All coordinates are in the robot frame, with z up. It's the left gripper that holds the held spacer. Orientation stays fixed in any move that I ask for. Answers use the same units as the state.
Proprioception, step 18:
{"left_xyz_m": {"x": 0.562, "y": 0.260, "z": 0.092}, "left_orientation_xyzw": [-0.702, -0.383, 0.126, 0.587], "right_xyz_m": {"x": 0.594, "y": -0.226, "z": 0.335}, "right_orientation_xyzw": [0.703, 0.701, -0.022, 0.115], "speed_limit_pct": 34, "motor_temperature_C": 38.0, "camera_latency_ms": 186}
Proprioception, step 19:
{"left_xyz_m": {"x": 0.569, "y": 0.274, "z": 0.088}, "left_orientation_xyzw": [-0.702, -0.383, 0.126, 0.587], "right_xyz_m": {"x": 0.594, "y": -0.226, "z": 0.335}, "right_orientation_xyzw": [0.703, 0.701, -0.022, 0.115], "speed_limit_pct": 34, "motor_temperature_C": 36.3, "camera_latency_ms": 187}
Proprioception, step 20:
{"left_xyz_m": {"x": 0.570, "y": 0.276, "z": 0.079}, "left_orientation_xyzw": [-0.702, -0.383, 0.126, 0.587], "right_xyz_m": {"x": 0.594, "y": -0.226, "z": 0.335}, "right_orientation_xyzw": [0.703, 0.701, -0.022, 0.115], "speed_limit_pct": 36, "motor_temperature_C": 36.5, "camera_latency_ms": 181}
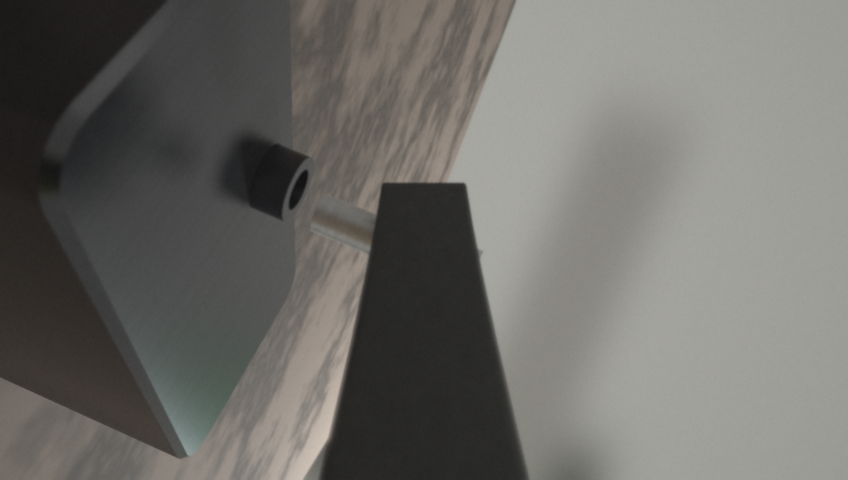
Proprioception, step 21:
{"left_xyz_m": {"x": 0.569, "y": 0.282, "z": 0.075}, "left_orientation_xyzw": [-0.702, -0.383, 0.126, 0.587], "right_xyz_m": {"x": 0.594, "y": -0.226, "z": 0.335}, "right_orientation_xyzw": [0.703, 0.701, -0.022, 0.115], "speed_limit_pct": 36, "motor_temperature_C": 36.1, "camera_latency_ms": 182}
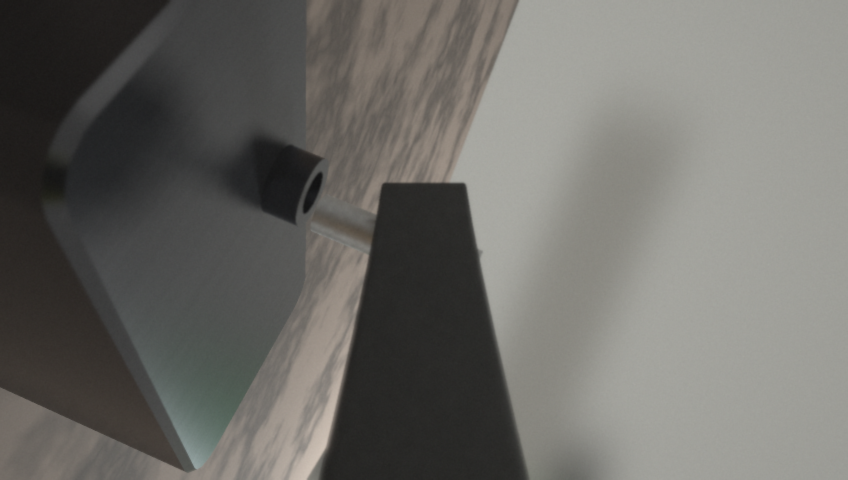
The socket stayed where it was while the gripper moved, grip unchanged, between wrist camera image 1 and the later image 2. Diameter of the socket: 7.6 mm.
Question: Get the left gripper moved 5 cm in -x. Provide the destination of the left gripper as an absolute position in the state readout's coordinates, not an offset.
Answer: {"x": 0.519, "y": 0.282, "z": 0.075}

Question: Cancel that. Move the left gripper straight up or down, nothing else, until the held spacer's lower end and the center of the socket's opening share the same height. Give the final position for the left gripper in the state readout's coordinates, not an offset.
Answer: {"x": 0.569, "y": 0.282, "z": 0.073}

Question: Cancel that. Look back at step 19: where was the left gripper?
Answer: {"x": 0.569, "y": 0.274, "z": 0.088}

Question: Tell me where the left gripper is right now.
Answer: {"x": 0.569, "y": 0.282, "z": 0.075}
